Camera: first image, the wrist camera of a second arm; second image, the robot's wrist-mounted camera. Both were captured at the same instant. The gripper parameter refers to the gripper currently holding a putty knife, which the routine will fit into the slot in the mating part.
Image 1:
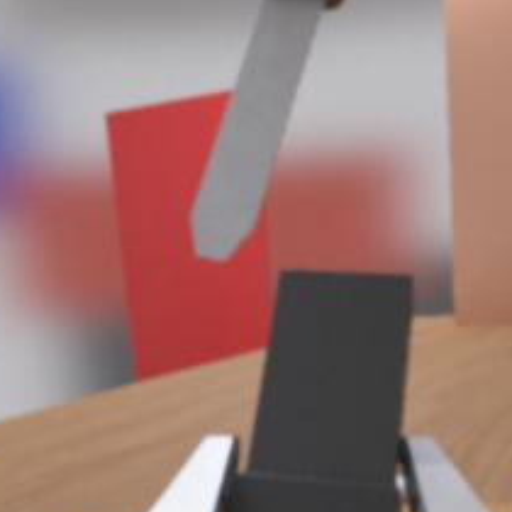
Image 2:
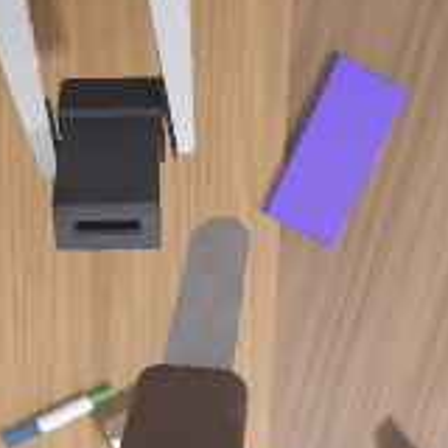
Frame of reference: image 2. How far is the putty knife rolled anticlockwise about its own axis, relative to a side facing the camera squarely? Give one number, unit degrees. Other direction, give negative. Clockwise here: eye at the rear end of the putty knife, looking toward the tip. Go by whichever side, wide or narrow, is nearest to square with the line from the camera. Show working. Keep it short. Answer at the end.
Across its tip, its midline runs from [211, 217] to [237, 218]
Square to the camera, that would run from [211, 215] to [236, 220]
So it's rolled about 7° anticlockwise
Answer: 7

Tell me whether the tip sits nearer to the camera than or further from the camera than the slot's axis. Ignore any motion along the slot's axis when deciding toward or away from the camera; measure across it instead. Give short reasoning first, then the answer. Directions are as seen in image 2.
Image 2: tip at [224, 218], slot at [106, 227]
Image 1: tip at [210, 258], slot at [349, 289]
Let g be the gap along the axis, d the offset away from image 2's camera, and s the offset to the right in image 2
s ≈ 27.8 mm
In image 2 it looks -4.2 mm out along the axis: 0.57 g + 0.82 d - 0.09 s = -4.2
In image 1 it looks 2.5 mm out along the axis: 0.85 g - 0.52 d - 0.08 s = 2.5
Solving: g = 3.0 mm, d = -4.2 mm
Answer: nearer

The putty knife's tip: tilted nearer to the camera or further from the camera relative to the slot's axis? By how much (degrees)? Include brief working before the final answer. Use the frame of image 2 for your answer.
Tip at [224, 218]
50 mm back along its center line: [202, 339]
If it were straight, that would be at [238, 363]
The difference has a component of 21.5 px nearer to the camera
At about 3.85 px/mm, that's 21.5 / 3.85 = 5.6 mm
Its rear end leans asin(5.6 / 50) = 6° that way, so its tip points further from the camera
Answer: further, 6°

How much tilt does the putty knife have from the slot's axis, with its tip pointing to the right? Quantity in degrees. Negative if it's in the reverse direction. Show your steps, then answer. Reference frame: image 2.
Tip at [224, 218]
50 mm back along its center line: [202, 339]
If it were straight, that would be at [238, 363]
The difference has a component of 36.3 px to the left
At about 5.14 px/mm, that's 36.3 / 5.14 = 7.1 mm
Its rear end leans asin(7.1 / 50) = 8° that way, so its tip points to the right
Answer: 8
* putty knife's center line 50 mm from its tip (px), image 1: [277, 52]
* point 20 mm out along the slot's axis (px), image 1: [360, 206]
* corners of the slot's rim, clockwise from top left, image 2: [75, 223], [137, 222], [138, 232], [76, 233]
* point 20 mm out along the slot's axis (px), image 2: [104, 279]
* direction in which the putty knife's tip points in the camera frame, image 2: [0.13, -0.64, 0.76]
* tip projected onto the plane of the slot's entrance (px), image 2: [223, 210]
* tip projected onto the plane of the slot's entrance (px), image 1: [208, 271]

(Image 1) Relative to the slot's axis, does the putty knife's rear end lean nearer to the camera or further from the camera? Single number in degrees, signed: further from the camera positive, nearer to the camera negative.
-8
